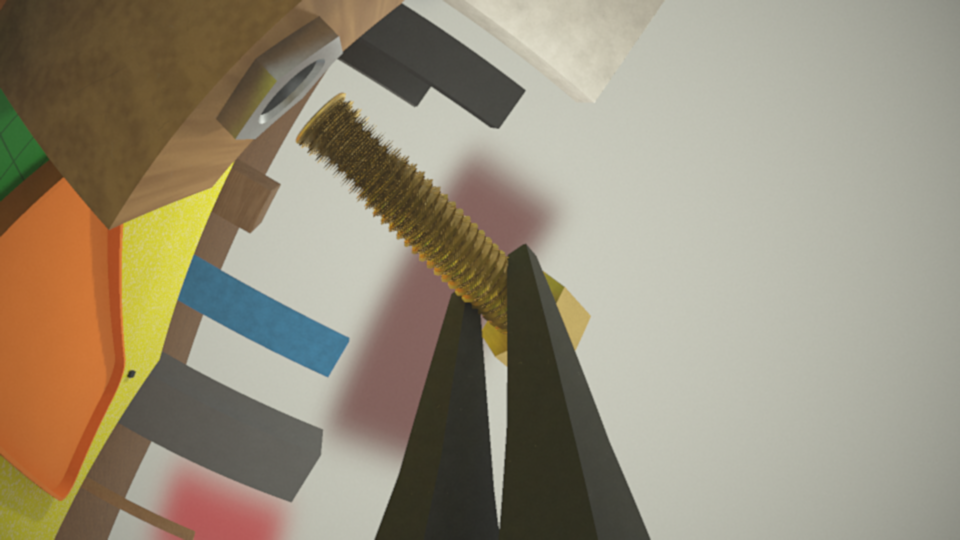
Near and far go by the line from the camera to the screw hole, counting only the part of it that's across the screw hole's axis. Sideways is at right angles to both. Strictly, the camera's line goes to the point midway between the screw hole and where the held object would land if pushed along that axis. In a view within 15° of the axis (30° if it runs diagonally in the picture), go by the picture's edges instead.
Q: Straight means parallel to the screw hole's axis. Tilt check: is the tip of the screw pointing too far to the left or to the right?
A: left
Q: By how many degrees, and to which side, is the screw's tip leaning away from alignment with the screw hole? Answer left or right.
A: 1.7 degrees, left
